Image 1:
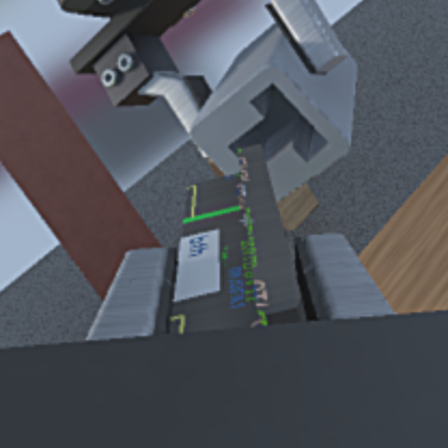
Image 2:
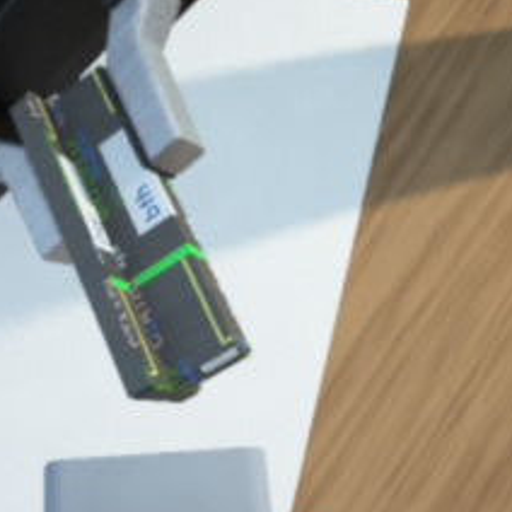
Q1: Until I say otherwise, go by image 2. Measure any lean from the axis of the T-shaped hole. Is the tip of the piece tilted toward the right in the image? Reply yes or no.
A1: yes
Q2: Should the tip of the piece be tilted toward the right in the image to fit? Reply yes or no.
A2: no
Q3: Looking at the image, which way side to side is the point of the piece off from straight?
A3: Right
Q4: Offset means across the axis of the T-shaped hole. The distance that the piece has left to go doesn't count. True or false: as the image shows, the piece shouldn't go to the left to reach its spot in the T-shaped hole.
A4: False
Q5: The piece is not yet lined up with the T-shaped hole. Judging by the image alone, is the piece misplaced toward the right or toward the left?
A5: Toward the right
